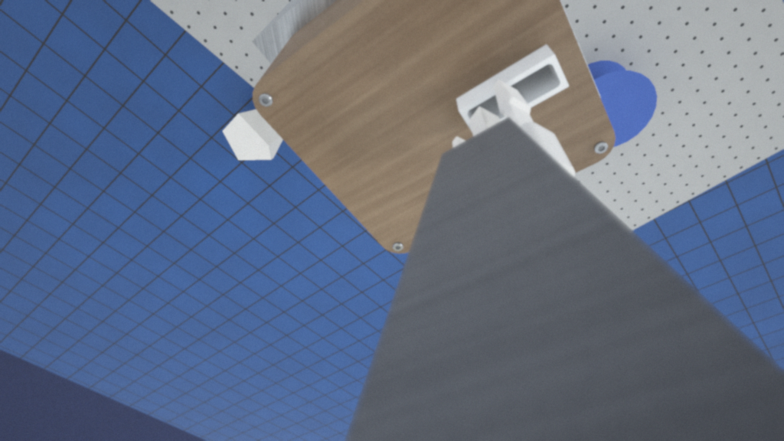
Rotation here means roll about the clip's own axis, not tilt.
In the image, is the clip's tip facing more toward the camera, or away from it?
away
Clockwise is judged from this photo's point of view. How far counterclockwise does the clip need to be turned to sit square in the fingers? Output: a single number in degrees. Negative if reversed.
-27
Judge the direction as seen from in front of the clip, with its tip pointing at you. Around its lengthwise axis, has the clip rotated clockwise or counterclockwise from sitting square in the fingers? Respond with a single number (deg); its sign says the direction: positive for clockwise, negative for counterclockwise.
27
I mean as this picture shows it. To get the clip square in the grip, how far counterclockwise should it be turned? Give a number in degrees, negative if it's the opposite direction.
-27
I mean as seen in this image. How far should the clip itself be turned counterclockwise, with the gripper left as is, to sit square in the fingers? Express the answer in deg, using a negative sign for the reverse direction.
-27
